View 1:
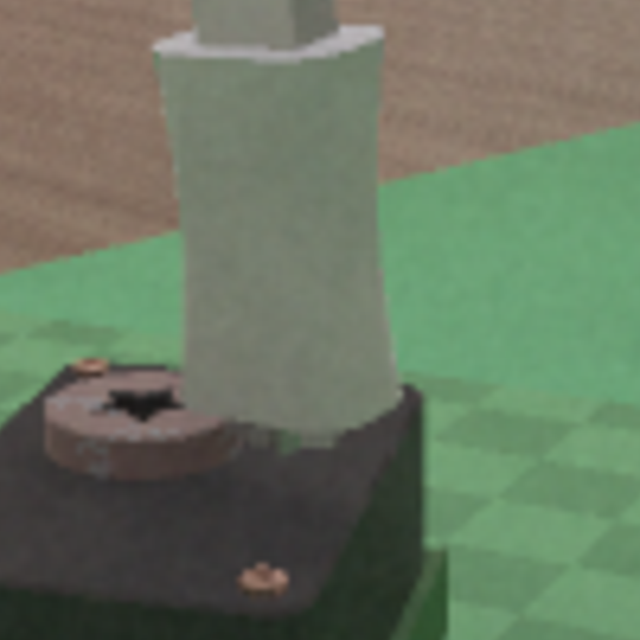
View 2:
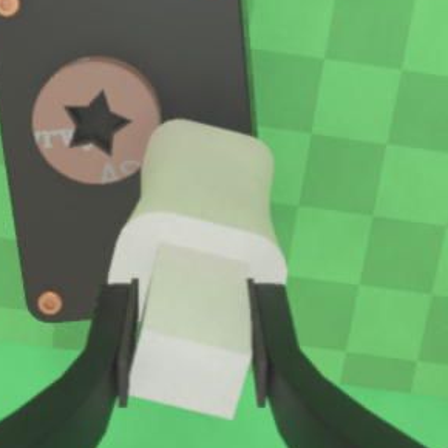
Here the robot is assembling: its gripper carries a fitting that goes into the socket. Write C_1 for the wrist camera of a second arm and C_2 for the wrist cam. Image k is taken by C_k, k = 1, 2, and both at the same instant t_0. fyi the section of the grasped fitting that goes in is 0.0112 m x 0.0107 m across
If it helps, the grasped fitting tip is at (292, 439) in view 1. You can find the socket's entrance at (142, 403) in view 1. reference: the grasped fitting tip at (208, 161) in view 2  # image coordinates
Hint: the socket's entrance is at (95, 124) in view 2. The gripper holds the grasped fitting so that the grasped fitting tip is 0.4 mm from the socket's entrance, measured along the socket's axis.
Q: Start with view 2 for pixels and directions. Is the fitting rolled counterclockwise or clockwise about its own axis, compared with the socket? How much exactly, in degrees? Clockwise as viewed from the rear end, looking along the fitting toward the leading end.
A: clockwise, 20°
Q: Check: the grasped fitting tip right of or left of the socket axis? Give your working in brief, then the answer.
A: Leading end at (208, 161), socket at (95, 124)
Gap along the axis ≈ 0.4 mm
Pushed straight in, it lands at (208, 160)
Its miss has a component of 117.7 px right
Scale that way ≈ 5.11 px/mm
Offset = 117.7 / 5.11 = 23.0 mm
Final answer: right
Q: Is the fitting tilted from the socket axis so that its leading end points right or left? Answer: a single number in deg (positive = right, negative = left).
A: +2
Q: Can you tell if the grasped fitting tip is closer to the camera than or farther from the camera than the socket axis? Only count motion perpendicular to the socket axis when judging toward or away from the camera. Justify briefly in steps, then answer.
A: View 2: leading end at (208, 161), socket at (95, 124)
View 1: leading end at (292, 439), socket at (142, 403)
Let g be the gap along the axis, d the offset away from view 2's camera, and s the offset to the right in view 2
s ≈ 23.0 mm
In view 2 it looks -2.5 mm out along the axis: 0.3 g + 0.93 d - 0.22 s = -2.5
In view 1 it looks -4.8 mm out along the axis: 0.94 g - 0.28 d - 0.19 s = -4.8
Solving: g = 0.3 mm, d = 2.6 mm
Final answer: farther
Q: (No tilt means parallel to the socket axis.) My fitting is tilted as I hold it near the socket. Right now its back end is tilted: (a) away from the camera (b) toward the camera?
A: a
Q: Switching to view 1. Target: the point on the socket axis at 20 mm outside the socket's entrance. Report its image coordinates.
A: (136, 250)
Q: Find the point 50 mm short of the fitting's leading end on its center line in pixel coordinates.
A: (265, 22)
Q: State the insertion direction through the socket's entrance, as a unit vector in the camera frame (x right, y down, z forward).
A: [0.08, 0.95, 0.29]
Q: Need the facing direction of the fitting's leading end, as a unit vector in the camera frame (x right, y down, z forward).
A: [0.13, 0.94, 0.30]
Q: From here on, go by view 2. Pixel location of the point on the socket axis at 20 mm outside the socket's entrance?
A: (81, 156)
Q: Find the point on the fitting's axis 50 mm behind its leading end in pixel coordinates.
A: (196, 286)
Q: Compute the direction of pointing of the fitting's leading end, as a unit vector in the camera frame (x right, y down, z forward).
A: [0.03, -0.24, 0.97]
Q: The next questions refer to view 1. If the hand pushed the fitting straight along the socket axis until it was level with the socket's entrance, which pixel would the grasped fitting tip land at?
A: (292, 442)
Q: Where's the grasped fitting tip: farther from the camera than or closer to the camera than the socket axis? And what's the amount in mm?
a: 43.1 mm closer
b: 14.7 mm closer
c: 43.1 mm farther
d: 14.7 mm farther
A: b
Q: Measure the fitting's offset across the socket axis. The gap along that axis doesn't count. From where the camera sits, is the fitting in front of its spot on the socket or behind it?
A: in front
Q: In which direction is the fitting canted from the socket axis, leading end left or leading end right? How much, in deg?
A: right, 3°
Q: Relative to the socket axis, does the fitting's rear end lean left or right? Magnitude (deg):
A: left, 3°
